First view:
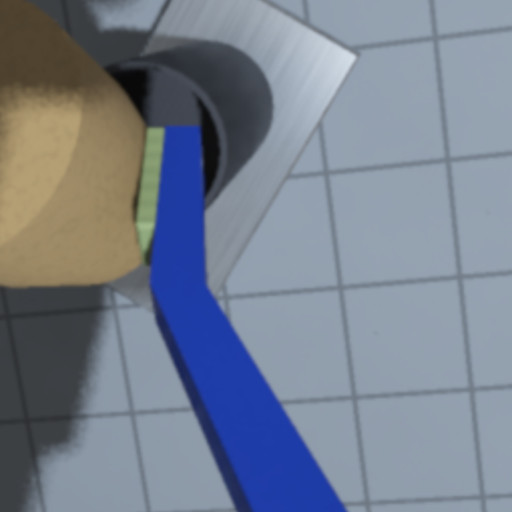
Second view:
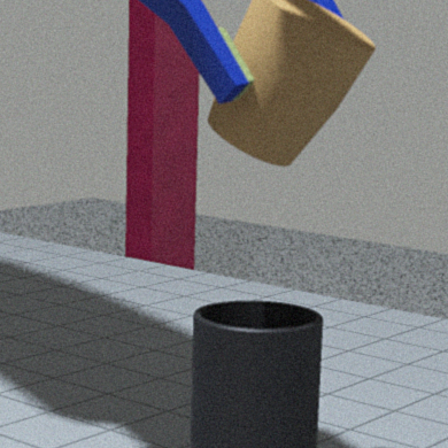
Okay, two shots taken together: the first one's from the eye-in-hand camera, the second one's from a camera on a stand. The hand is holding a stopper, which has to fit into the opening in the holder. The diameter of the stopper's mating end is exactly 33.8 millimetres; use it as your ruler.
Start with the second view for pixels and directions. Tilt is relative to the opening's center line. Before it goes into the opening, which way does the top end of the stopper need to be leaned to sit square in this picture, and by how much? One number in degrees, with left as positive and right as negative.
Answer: 26°
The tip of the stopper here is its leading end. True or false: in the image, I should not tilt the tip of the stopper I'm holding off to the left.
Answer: True
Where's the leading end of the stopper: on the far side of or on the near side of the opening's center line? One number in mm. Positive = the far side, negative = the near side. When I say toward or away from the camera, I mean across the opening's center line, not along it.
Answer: -5
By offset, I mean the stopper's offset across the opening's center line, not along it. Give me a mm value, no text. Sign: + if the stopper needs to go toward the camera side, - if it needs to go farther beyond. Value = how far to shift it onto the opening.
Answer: -5
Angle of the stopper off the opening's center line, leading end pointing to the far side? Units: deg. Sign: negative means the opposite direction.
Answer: 12
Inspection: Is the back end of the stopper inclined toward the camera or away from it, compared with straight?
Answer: The back end is inclined 12° toward the camera.
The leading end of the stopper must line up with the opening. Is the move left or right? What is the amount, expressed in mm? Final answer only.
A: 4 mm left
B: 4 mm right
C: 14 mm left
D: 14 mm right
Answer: B
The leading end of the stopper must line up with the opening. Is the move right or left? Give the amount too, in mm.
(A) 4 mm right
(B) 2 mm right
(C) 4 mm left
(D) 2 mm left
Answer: A
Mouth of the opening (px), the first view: (140, 149)
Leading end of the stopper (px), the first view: (95, 201)
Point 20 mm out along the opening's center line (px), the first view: (113, 166)
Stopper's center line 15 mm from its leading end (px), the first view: (48, 176)
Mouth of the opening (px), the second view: (258, 314)
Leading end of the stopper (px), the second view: (249, 140)
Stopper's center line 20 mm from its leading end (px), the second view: (283, 78)
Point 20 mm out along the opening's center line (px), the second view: (260, 247)
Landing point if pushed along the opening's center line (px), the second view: (243, 317)
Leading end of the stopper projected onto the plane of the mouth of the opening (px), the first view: (169, 148)
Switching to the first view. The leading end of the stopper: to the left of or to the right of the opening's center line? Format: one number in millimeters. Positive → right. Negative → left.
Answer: 6
